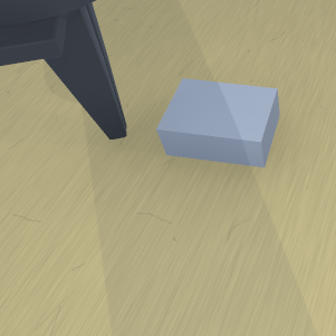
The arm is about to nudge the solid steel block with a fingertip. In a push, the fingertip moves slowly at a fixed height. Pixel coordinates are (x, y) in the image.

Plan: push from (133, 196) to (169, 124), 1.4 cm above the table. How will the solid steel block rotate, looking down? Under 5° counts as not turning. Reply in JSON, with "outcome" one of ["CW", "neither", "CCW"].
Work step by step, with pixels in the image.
In the image, it goes mostly up.
The center of mass is at (222, 121). Projected to the push's height, it's at (220, 114).
The push's line passes left of the center of mass.
Pushing up, left of the center of mass, turns it clockwise.
Answer: {"outcome": "CW"}
